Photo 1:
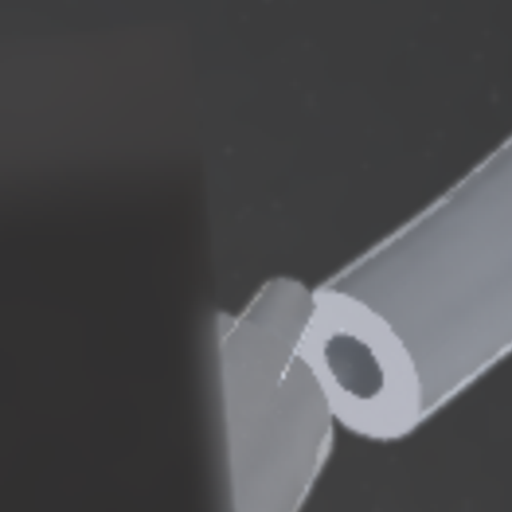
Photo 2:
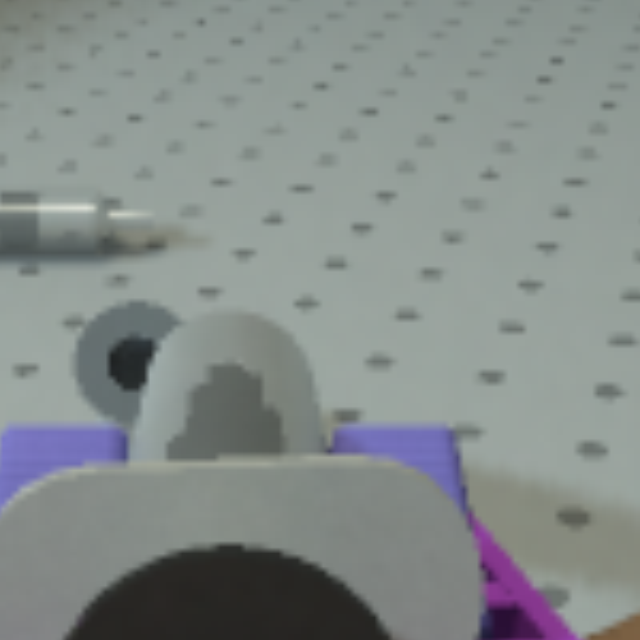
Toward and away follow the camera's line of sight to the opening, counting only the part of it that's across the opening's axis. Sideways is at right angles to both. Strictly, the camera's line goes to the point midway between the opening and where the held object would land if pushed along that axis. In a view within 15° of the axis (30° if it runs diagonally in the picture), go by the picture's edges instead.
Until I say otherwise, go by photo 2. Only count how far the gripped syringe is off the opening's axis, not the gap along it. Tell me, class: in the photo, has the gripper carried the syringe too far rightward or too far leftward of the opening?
It has carried it too far rightward.
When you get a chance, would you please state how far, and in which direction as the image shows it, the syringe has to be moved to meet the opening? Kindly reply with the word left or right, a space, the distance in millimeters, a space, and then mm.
left 10 mm
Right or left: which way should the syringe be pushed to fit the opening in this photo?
It should be pushed to the left.
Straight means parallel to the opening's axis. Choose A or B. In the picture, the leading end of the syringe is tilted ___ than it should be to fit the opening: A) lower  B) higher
B
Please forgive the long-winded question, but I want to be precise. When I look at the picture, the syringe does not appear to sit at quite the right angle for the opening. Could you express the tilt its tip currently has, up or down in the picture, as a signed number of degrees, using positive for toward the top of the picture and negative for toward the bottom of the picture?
+22°
